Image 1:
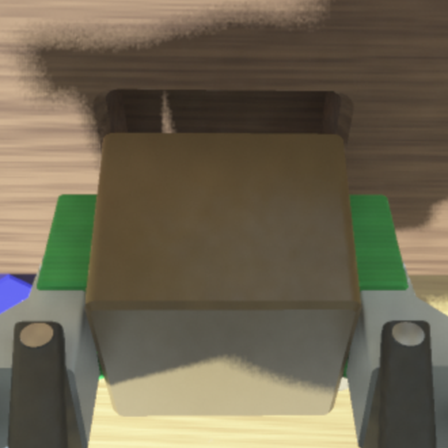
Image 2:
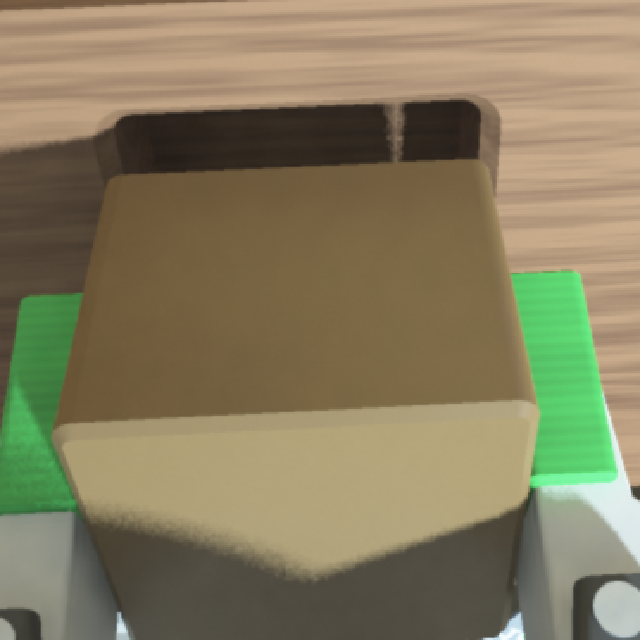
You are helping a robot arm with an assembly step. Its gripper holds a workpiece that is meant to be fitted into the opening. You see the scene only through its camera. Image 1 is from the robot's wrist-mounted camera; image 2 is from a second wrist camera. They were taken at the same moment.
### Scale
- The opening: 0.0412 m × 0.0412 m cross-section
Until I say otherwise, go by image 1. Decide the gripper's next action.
It's lined up and straight, so slide it straight in.
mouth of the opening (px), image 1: (223, 175)
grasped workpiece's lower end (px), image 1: (223, 203)
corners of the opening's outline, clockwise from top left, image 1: (102, 97), (343, 99), (320, 238), (127, 237)
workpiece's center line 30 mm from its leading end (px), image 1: (223, 346)
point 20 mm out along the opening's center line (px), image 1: (223, 262)
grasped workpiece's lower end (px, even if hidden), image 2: (309, 297)
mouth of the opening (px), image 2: (308, 255)
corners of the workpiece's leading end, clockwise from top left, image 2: (115, 176), (479, 160), (464, 392), (172, 407)
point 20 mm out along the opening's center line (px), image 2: (310, 379)
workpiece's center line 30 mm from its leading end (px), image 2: (310, 515)
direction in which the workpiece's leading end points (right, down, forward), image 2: [-0.05, -0.69, 0.72]
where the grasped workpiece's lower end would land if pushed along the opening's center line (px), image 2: (309, 257)
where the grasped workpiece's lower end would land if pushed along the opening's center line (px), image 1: (223, 175)
